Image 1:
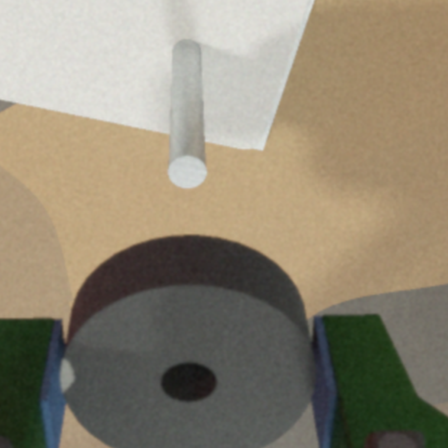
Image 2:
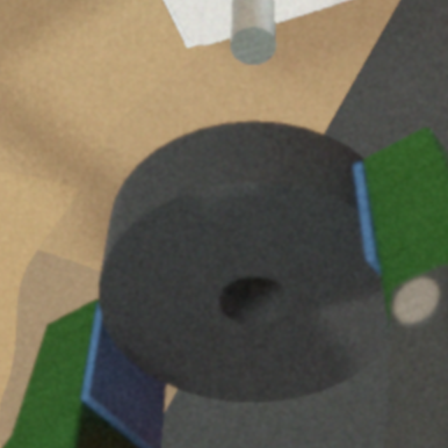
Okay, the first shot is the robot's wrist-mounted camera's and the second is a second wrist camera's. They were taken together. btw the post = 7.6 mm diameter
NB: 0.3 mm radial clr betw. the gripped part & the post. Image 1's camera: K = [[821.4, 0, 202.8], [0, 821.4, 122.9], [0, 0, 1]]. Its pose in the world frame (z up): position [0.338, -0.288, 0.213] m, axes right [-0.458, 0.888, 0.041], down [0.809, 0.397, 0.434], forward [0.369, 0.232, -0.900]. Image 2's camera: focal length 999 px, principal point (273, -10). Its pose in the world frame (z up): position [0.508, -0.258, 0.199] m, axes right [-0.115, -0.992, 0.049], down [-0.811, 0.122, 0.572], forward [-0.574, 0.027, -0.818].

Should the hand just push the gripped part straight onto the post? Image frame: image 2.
Yes. It's lined up and straight, so guide it straight on.
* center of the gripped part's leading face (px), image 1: (188, 326)
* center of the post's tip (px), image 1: (187, 172)
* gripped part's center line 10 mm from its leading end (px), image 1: (188, 376)
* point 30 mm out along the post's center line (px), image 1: (188, 272)
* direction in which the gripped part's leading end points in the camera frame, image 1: [-0.02, -0.51, 0.86]
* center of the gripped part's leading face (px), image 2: (253, 233)
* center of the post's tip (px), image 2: (253, 46)
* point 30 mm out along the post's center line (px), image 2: (253, 167)
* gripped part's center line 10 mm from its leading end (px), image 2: (254, 294)
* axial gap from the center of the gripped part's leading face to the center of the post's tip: 42.7 mm
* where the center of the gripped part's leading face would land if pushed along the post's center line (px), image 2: (253, 46)
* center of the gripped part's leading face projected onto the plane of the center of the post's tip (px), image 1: (187, 172)
